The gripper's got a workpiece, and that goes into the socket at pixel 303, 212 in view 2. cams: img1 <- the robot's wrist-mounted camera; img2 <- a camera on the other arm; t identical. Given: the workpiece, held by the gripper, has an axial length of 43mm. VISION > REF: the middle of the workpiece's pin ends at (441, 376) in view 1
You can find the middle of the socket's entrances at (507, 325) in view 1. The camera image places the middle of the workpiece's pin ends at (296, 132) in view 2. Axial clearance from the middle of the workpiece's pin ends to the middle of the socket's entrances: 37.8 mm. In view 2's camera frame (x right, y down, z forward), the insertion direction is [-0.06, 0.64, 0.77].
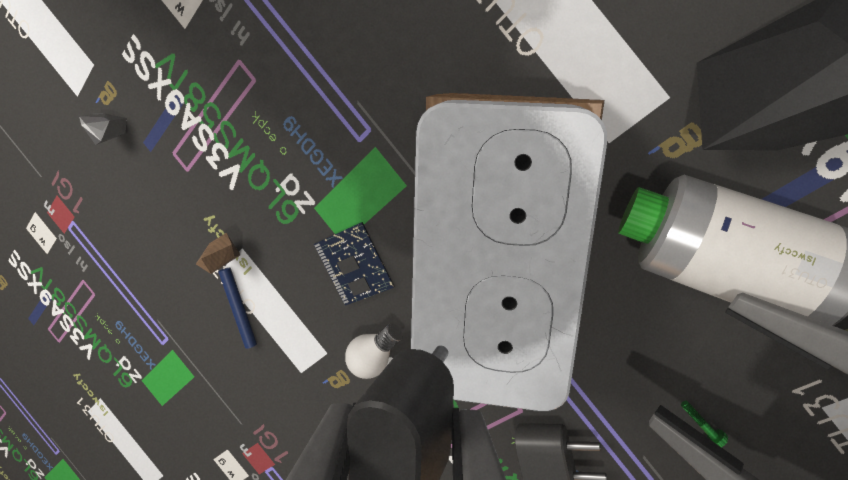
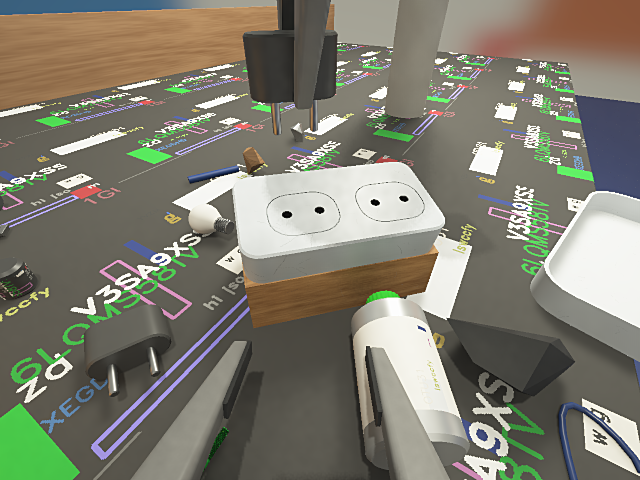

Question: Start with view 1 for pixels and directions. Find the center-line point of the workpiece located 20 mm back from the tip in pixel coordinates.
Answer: (417, 415)
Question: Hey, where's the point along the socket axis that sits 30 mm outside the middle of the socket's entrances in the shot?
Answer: (506, 369)
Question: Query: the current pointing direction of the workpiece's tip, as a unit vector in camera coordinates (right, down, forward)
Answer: [0.37, -0.31, 0.88]
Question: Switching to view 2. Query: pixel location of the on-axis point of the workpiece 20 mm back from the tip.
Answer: (293, 90)
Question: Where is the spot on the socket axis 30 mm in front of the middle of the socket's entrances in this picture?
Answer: (304, 169)
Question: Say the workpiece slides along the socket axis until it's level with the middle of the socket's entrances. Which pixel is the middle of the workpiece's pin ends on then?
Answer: (295, 188)
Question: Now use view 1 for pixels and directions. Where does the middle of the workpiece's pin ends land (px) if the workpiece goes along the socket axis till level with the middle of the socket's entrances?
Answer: (454, 320)
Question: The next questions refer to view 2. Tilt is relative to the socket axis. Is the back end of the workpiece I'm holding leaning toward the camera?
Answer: No.
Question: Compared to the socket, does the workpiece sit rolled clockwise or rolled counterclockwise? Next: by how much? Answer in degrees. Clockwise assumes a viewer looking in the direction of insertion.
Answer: 0°
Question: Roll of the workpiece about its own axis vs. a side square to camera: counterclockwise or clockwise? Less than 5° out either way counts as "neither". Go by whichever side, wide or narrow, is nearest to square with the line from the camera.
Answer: counterclockwise
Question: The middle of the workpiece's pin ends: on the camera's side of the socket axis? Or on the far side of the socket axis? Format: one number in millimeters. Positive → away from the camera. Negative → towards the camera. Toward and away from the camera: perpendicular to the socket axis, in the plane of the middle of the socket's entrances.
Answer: 19.9
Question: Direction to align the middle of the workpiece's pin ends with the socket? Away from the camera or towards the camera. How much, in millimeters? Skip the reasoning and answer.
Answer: 19.9 mm towards
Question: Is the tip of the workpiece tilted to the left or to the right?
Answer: The tip is tilted to the right.
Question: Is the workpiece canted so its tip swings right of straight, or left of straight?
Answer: Right
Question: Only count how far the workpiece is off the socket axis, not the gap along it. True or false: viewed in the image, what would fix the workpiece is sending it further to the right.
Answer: True
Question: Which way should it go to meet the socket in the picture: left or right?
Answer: Right
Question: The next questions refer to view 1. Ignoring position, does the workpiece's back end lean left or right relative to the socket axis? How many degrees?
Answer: 12° left
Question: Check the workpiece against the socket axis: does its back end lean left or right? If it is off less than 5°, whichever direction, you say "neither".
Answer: left
